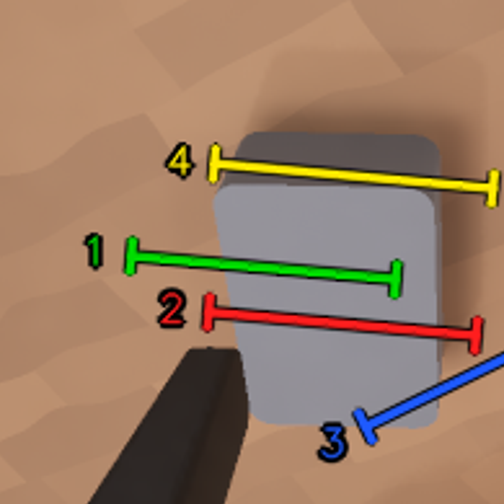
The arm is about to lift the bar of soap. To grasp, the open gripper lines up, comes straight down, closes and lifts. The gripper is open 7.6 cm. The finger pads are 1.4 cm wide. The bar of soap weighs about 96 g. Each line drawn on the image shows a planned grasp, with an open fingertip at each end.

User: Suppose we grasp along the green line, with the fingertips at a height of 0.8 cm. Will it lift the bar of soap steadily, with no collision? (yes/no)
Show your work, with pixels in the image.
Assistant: Open fingertips: (131, 256) and (395, 279)
Way in: a finger hits the bar of soap at (391, 305).
Answer: no
